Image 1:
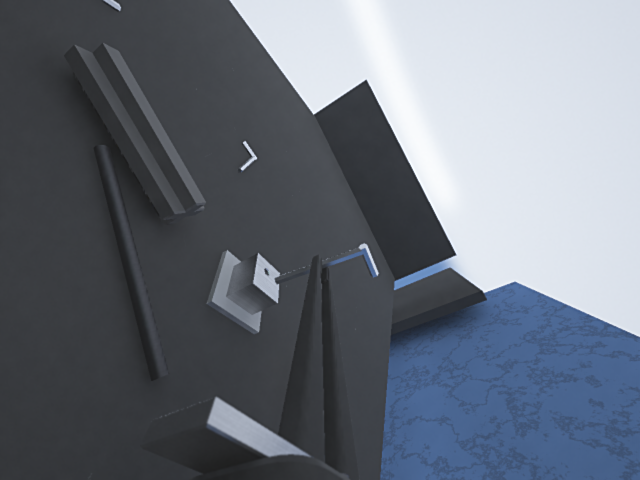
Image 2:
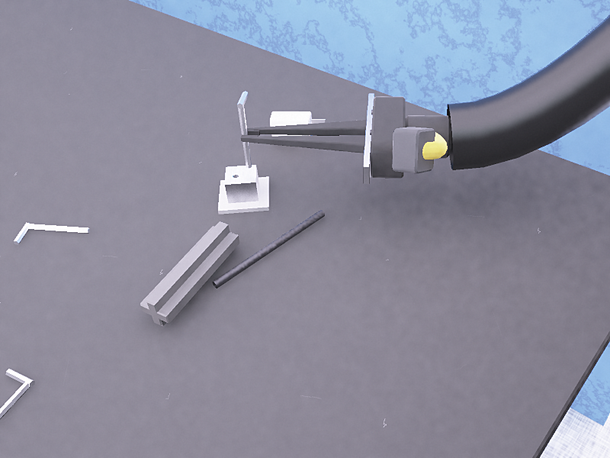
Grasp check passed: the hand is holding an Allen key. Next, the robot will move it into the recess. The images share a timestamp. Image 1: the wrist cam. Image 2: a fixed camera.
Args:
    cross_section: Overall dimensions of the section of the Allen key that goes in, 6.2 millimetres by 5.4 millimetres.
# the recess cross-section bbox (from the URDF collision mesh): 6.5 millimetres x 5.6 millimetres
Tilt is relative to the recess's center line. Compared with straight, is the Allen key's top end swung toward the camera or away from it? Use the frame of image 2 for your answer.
The top end is swung away from the camera.

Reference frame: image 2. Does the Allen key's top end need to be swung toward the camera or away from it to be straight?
The top end needs to be swung toward the camera.

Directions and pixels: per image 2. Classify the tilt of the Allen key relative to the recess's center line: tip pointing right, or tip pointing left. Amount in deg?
Left, 1.4°

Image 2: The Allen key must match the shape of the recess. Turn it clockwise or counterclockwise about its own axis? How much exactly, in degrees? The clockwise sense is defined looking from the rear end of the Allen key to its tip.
Hard to tell from this view: somewhere between 20.0° clockwise and 19.0° counterclockwise. I'd look again from closer, or from another side.
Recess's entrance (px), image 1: (267, 272)
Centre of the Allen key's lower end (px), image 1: (276, 280)
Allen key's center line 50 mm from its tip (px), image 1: (337, 259)
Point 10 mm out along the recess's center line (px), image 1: (277, 267)
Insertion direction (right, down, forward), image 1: [-0.86, 0.43, 0.27]
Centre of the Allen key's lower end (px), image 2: (249, 167)
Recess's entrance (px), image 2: (235, 175)
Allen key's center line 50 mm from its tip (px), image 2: (243, 123)
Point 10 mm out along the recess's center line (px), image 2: (234, 168)
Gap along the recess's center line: 10.3 mm
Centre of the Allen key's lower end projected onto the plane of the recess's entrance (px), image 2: (250, 174)
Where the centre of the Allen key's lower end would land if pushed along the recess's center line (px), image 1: (265, 286)

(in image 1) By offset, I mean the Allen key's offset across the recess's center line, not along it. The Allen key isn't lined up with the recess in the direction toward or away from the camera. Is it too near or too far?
Too near

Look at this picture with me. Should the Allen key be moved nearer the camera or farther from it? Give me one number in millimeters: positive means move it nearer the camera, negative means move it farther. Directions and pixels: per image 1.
-12.1 mm
